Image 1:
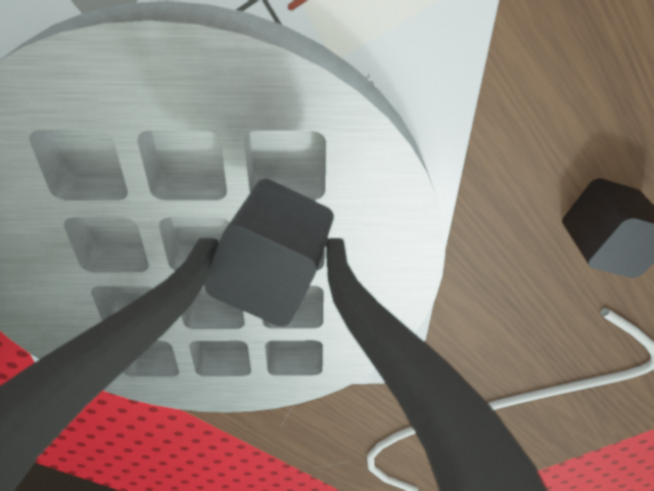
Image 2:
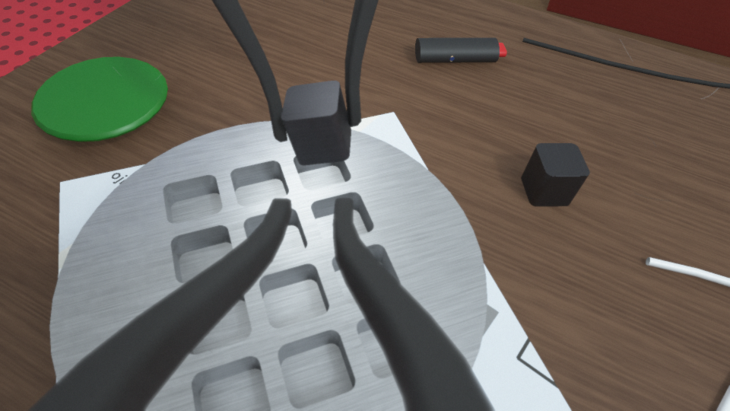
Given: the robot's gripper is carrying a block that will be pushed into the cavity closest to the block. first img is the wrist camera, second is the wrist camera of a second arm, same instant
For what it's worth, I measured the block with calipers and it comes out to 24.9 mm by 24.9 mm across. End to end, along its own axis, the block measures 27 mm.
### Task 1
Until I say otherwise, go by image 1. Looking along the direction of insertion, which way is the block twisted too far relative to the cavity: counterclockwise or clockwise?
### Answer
clockwise
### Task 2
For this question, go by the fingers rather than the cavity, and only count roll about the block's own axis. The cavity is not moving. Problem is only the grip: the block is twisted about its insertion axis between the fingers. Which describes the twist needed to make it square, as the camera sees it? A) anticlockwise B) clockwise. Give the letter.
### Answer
A
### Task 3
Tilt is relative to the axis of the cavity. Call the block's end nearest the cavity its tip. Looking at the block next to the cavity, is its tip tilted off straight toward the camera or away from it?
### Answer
Its tip is tilted off away from the camera.
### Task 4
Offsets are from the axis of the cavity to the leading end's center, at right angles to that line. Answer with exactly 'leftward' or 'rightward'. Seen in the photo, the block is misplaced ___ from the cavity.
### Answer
rightward
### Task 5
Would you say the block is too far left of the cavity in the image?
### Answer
No
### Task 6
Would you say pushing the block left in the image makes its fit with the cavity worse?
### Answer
No
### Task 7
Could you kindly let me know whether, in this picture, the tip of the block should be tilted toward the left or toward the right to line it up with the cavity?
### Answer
The tip should be tilted toward the left.
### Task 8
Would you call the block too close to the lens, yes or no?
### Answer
No
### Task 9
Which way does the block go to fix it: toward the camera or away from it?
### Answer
Toward the camera, 6.5 mm.
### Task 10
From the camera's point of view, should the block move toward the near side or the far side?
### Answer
Toward the near side.
